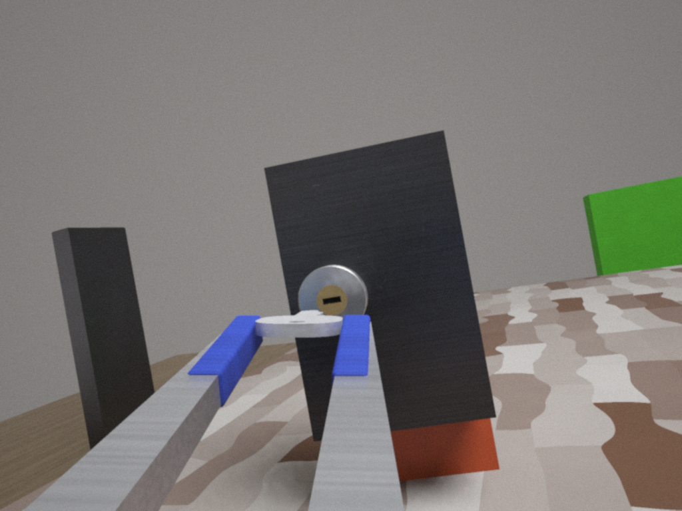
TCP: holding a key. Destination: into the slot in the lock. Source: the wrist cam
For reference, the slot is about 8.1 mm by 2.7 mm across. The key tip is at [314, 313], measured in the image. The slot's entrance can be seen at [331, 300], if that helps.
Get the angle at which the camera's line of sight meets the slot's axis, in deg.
10°

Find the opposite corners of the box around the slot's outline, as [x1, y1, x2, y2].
[322, 295, 341, 304]

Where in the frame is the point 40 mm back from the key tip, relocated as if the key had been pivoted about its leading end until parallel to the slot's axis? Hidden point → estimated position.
[285, 337]

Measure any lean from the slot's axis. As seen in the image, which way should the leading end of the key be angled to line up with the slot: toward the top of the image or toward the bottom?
top

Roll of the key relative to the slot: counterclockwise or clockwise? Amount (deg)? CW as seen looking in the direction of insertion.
Clockwise, 10°

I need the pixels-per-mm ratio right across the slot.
2.3

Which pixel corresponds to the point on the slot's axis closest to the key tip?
[313, 316]

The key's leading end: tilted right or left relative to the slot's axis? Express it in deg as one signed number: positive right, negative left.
-5

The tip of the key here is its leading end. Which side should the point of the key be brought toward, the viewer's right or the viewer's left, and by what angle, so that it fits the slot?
The viewer's right, 5°

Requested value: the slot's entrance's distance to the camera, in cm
19.5 cm

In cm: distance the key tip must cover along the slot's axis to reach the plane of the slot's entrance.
Can't tell exactly when looking along the axis: roughly 3.90 to 6.00 cm. A look from the side would help.

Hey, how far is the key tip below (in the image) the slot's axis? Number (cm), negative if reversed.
-0.08

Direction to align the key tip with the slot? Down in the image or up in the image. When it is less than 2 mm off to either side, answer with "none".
none

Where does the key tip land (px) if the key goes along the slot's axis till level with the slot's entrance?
[332, 298]

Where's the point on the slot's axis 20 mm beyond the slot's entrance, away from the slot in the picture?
[324, 306]
